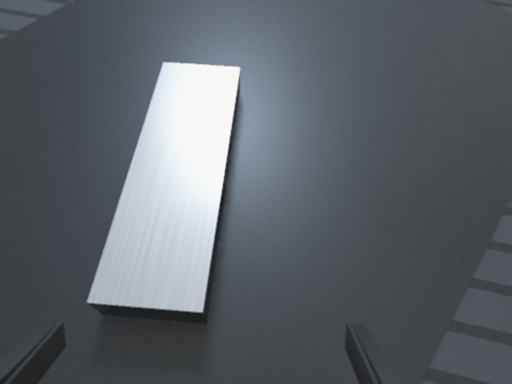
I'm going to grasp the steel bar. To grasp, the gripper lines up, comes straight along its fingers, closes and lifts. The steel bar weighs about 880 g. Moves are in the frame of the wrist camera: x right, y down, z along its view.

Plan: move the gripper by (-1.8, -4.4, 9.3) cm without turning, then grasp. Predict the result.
It's held firmly, and lifts cleanly.

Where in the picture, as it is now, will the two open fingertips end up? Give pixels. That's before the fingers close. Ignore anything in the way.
(123, 172) and (263, 174)

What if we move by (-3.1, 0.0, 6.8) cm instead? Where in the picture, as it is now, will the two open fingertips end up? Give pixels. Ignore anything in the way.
(73, 272) and (234, 274)

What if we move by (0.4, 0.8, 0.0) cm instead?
(83, 365) and (363, 365)
